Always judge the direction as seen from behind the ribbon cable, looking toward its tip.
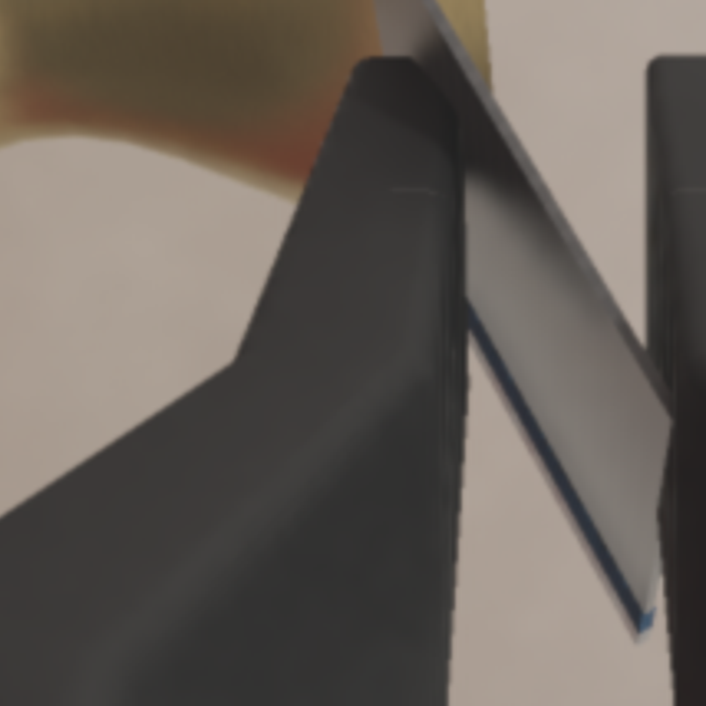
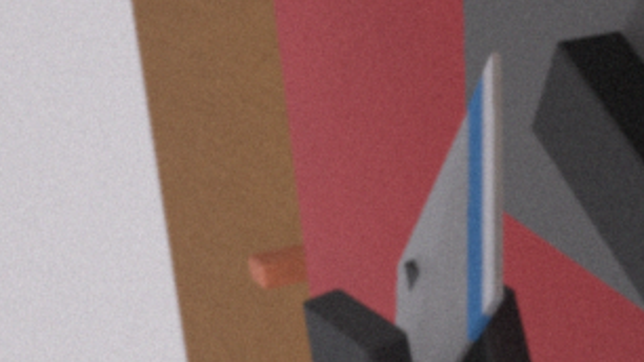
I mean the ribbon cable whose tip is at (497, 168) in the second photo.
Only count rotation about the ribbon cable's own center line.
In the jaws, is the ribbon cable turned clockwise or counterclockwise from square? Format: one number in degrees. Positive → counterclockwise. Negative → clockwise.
29
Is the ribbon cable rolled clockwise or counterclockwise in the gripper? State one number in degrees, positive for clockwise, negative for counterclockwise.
-29
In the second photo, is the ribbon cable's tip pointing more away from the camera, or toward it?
Toward
